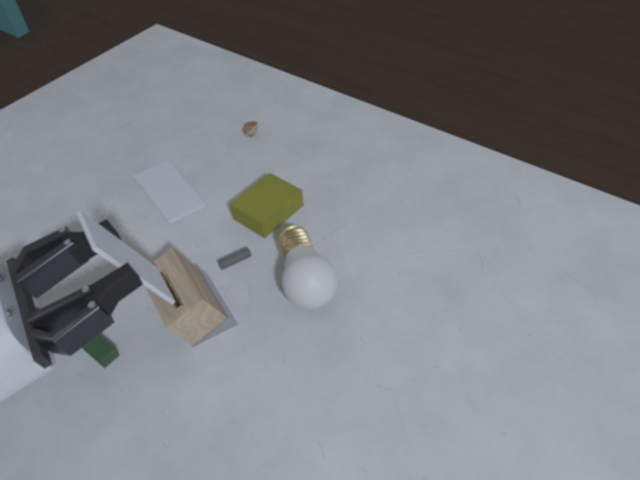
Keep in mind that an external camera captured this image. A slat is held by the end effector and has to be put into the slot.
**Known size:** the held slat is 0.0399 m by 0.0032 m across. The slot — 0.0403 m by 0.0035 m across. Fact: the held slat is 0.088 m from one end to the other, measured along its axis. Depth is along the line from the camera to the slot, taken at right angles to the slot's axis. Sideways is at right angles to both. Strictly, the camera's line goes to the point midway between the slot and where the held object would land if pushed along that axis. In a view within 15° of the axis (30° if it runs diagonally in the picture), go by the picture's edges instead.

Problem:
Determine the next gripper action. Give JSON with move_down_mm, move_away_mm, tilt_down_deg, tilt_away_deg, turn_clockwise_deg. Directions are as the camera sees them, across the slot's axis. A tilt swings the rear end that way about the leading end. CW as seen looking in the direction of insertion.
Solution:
{"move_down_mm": 0.1, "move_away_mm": 0.0, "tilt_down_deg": 0, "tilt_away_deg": 0, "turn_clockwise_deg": 0}

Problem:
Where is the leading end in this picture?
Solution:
(164, 285)

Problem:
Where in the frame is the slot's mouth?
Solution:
(169, 289)

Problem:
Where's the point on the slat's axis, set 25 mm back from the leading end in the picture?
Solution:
(144, 271)

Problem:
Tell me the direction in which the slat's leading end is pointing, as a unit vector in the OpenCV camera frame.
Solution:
[0.38, 0.48, 0.79]

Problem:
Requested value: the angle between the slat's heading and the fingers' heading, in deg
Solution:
79

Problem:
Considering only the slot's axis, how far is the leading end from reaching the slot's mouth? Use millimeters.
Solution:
6.5 mm

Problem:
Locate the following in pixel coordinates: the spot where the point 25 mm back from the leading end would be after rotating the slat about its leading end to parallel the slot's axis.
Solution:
(144, 271)

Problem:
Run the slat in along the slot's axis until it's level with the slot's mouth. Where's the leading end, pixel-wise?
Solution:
(169, 289)

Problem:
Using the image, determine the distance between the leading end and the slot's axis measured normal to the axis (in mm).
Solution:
0.1
